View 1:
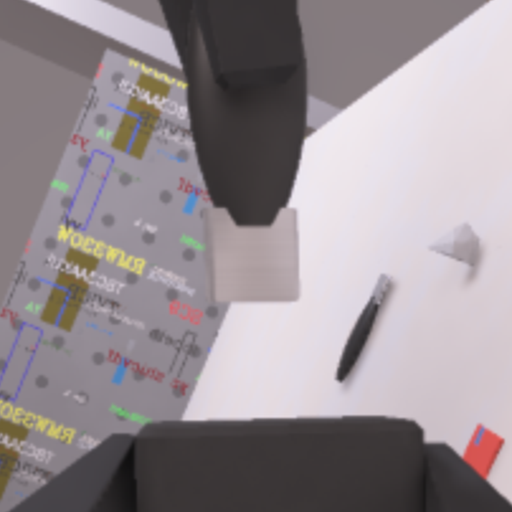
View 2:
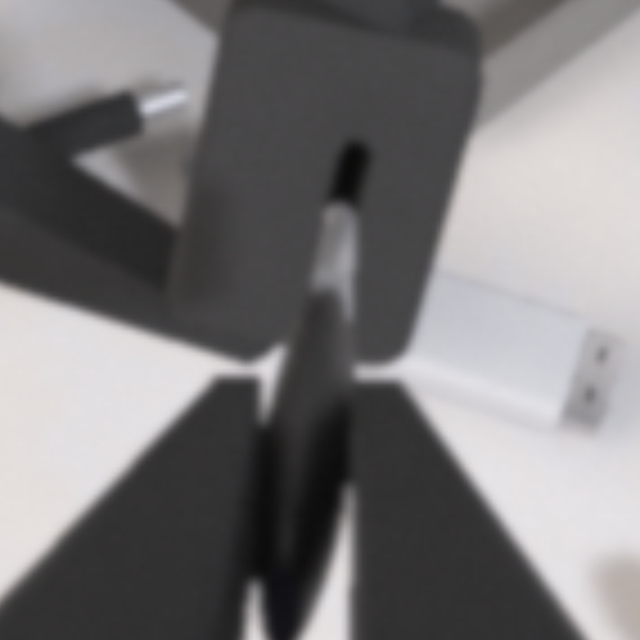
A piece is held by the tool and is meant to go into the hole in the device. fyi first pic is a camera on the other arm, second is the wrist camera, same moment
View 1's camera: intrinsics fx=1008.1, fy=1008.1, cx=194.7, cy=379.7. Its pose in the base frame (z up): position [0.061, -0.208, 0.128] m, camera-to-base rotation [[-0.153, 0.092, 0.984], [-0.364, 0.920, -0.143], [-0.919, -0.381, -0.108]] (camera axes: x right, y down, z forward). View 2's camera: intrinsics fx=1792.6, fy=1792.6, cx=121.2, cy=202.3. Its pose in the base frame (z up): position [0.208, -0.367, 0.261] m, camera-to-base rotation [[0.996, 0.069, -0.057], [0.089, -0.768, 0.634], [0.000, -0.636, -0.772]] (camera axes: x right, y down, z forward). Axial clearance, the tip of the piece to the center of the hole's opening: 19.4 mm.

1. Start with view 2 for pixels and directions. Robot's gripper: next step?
Roll the piece 12° clockwise, as seen from its back end. Shift the piece 2.0 mm farther from the camera. Then slide it straight in.
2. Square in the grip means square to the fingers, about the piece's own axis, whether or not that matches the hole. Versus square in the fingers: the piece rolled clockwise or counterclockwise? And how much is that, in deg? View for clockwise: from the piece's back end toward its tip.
0°
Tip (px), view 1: [253, 302]
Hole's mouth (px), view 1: [268, 420]
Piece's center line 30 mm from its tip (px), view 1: [248, 118]
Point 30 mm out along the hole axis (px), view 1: [263, 237]
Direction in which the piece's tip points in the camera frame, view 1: [0.03, 1.00, 0.02]
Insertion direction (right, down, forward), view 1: [0.03, 1.00, -0.01]
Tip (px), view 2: [339, 267]
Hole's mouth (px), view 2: [342, 205]
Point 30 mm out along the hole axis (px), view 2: [327, 332]
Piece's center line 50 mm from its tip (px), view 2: [292, 544]
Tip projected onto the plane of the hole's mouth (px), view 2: [348, 190]
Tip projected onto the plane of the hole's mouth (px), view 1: [256, 420]
